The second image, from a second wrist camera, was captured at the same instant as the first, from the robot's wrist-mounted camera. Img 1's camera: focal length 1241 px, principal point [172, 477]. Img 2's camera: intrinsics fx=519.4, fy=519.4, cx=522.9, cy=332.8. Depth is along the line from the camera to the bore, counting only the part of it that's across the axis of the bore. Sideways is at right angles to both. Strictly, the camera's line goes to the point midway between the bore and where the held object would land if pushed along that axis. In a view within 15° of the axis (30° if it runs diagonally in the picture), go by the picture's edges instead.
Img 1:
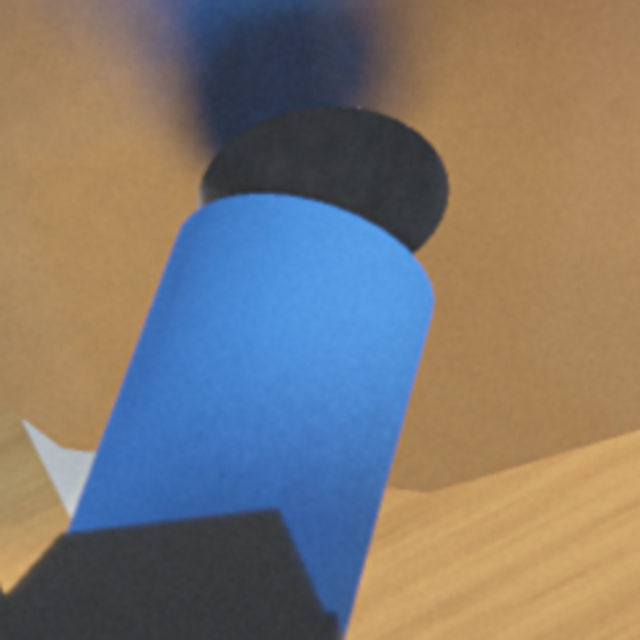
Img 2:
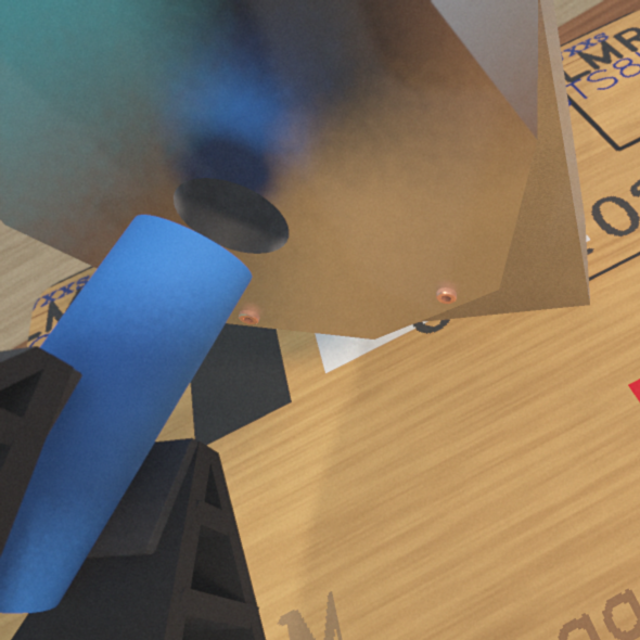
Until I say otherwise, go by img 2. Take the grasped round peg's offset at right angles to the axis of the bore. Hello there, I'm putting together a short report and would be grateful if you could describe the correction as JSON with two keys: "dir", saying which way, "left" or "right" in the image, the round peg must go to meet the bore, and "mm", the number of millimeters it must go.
{"dir": "right", "mm": 3}
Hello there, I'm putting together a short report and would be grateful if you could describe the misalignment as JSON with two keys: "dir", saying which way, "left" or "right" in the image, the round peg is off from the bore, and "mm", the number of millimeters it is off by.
{"dir": "left", "mm": 3}
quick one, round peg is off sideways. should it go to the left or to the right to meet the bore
to the right
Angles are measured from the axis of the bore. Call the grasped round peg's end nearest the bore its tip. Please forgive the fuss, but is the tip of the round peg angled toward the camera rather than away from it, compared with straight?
Yes
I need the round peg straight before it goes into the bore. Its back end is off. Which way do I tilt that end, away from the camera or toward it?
Toward the camera.
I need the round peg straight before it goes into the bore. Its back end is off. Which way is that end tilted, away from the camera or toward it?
Away from the camera.
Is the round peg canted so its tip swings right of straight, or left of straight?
Right
